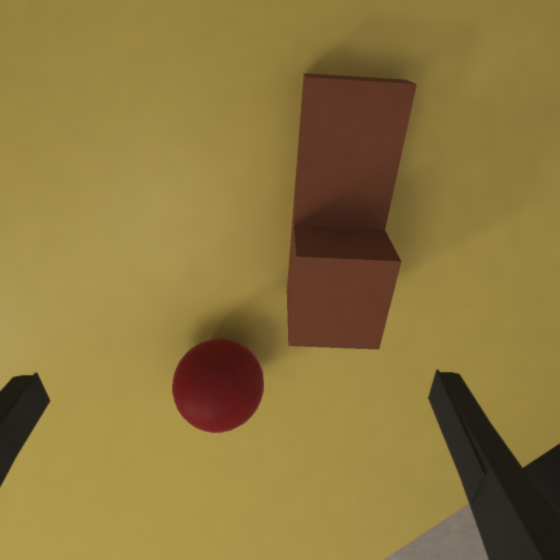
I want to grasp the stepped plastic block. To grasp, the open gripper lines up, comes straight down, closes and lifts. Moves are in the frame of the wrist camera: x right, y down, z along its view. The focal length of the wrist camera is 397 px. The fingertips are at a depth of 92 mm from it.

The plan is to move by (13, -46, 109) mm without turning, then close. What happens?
A finger hits the stepped plastic block on the way in.

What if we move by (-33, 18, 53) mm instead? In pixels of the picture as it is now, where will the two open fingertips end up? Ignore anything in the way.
(39, 397) and (285, 396)

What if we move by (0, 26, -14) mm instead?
(2, 537) and (459, 534)

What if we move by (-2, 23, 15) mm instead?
(70, 458) and (403, 456)

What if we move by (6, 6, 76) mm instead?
(165, 352) and (377, 350)

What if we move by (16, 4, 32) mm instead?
(156, 371) and (445, 369)

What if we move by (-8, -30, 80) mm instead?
(135, 268) and (342, 267)
